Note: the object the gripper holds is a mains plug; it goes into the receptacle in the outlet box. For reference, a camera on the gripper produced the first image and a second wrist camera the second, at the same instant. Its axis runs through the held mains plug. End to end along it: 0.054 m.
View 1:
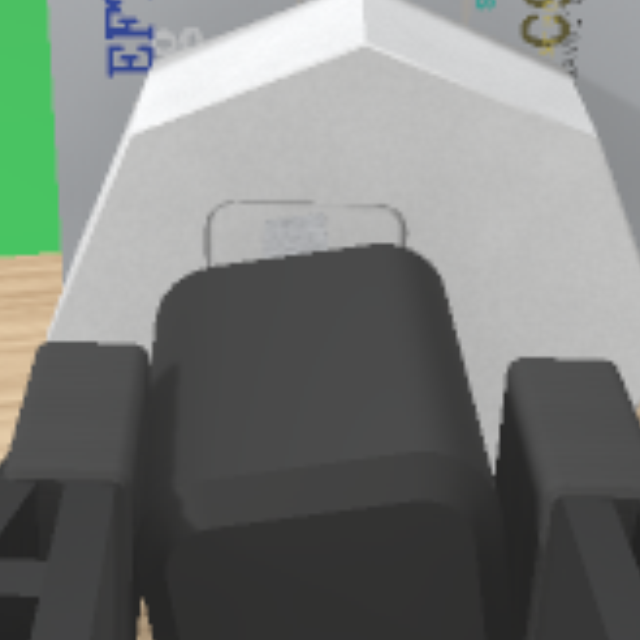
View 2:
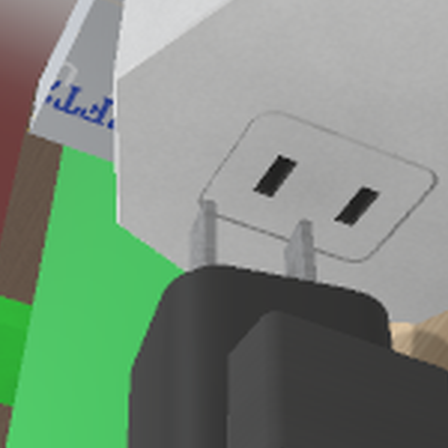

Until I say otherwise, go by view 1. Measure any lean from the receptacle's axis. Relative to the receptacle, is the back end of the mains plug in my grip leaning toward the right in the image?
Yes

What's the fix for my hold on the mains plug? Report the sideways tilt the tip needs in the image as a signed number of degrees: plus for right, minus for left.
3.3°

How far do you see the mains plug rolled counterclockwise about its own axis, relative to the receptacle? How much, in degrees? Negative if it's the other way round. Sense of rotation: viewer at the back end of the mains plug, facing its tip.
+8.2

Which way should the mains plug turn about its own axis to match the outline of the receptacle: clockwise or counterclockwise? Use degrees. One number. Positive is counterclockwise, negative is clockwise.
-8.2

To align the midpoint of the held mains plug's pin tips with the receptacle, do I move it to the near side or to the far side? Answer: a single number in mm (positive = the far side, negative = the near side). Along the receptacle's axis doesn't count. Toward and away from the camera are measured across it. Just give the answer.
+9.7

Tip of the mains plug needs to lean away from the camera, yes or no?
Yes

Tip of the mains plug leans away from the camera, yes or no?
No

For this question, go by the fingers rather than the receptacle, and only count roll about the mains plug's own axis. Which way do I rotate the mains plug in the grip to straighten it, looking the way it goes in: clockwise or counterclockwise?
clockwise

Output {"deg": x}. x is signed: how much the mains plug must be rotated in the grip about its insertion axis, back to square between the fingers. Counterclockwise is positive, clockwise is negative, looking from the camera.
{"deg": -10.6}
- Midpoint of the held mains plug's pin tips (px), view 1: [302, 276]
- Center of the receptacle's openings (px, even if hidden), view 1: [305, 316]
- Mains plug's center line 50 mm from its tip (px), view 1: [329, 600]
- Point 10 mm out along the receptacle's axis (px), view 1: [303, 360]
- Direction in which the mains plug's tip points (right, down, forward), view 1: [-0.03, -0.41, 0.91]
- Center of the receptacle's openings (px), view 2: [316, 191]
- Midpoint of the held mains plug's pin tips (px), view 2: [250, 224]
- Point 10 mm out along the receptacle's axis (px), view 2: [318, 248]
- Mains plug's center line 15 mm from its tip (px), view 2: [255, 315]
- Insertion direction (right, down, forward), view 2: [0.01, -0.76, 0.65]
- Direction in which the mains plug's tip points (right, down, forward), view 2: [-0.05, -0.73, 0.68]
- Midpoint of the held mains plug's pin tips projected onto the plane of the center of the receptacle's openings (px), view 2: [252, 169]
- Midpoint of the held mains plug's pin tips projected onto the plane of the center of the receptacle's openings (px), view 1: [303, 236]
